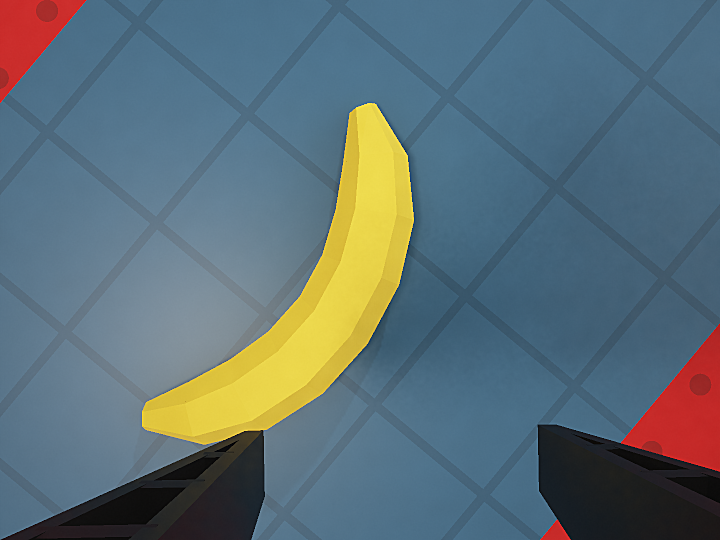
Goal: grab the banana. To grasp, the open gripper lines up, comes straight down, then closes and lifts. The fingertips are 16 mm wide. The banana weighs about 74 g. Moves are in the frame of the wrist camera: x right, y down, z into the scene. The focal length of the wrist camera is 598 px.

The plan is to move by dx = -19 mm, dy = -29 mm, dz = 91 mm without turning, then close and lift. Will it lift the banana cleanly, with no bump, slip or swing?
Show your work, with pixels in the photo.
Open fingertips: (253, 313) and (421, 310)
Their height above the table: 6 mm
Way in: clear.
The fingers overlap it by 21 mm from their tips.
Width at the pads: 48 mm
Once gripped, the pads press on it head-on.
Weight: about 74 g
Center of mass: (314, 306), 7 mm horizontally from the middle of where it's gripped
The pads can hold that.
Answer: Yes
